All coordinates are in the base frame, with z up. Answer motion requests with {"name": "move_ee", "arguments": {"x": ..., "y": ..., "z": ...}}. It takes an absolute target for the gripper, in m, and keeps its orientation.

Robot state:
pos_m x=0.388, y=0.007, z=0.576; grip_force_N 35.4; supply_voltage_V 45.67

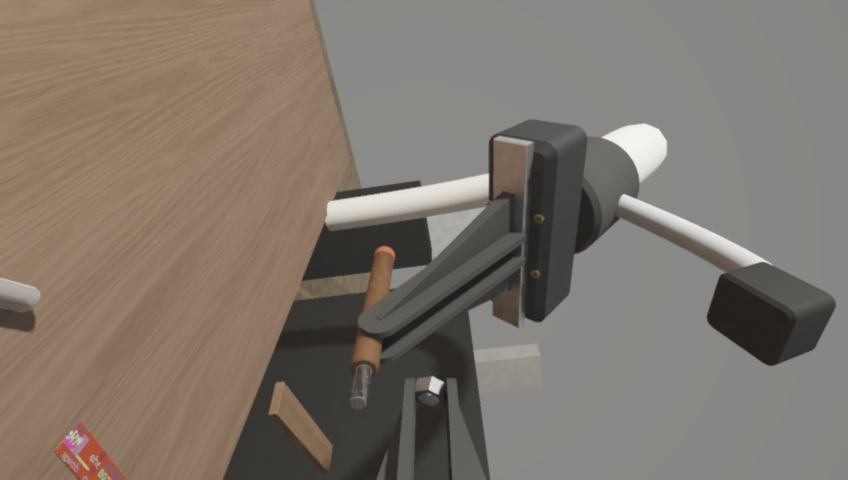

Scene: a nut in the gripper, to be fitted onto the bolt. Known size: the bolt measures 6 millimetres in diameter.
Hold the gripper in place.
{"name": "move_ee", "arguments": {"x": 0.388, "y": 0.007, "z": 0.576}}
